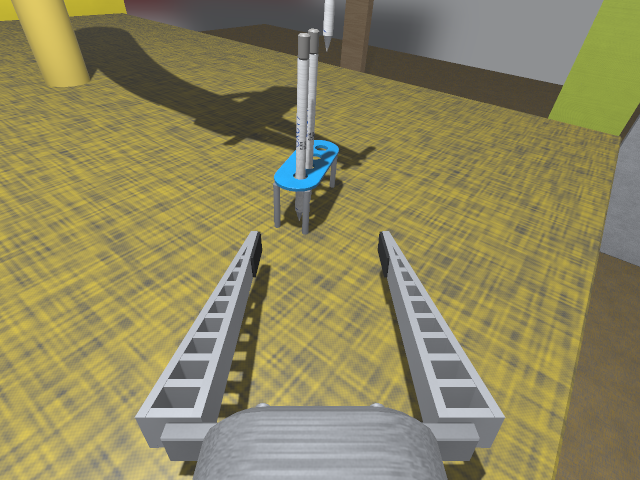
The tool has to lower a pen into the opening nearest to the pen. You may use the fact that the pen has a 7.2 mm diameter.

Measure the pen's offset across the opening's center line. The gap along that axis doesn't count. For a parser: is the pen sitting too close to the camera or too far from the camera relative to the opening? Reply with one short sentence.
It is too far from the camera.
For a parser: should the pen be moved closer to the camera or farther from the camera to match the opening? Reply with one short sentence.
It should be moved closer to the camera.
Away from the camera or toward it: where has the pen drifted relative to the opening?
Away from it
